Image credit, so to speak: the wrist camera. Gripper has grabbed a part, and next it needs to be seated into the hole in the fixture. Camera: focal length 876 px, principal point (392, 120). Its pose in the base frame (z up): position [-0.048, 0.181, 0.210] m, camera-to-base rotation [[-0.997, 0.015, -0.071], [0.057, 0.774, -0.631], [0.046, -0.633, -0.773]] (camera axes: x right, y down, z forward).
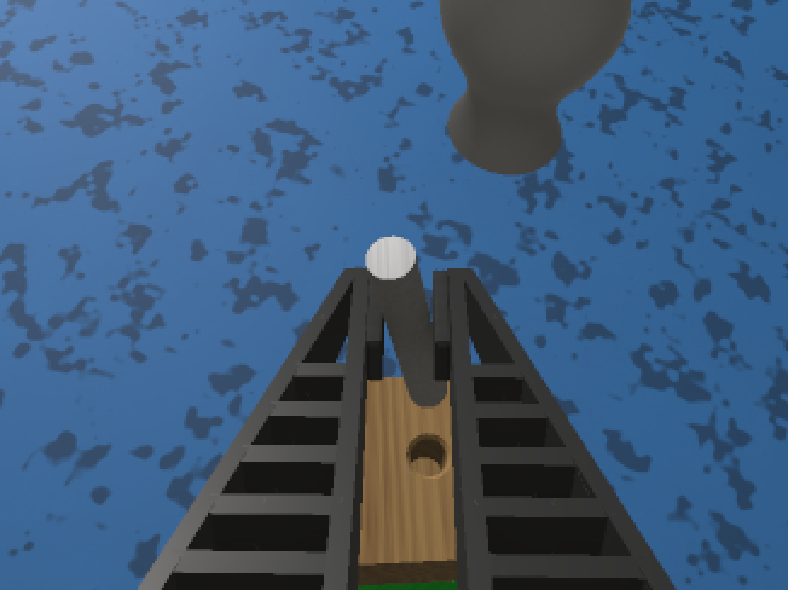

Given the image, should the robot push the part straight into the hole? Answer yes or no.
No. Swing the part's back end 11 deg to the right, pivoting on its lower end. Shift the part 0.0025 m to the right and 0.0016 m toward the viewer. Then slide it straight in.
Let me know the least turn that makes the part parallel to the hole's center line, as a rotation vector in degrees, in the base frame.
[-2, -11, 0]
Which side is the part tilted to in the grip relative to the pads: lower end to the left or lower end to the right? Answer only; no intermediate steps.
Right
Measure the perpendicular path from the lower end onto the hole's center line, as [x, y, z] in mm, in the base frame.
[-1.9, 2.2, 0.0]
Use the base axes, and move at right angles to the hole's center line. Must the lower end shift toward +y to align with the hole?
Yes
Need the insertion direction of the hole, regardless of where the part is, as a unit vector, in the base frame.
[0.00, 0.00, -1.00]
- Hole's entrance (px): (429, 455)
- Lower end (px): (427, 388)
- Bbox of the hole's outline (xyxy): [410, 437, 447, 474]
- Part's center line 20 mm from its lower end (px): (410, 328)
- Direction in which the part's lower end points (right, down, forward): [0.15, 0.65, 0.75]
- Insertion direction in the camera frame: [-0.05, 0.63, 0.77]
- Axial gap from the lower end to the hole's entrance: 0.0247 m
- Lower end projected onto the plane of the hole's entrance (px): (417, 443)
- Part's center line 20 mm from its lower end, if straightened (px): (438, 331)
